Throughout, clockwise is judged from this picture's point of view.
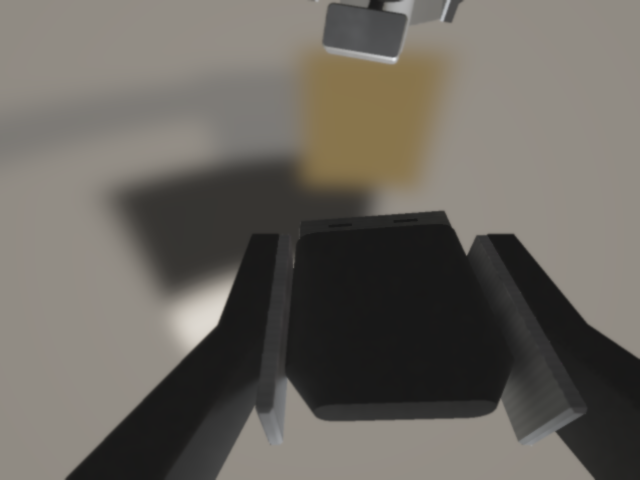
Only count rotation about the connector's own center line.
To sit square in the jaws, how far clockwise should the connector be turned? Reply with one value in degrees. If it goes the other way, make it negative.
6
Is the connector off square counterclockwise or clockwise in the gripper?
counterclockwise
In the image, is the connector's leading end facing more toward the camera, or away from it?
away
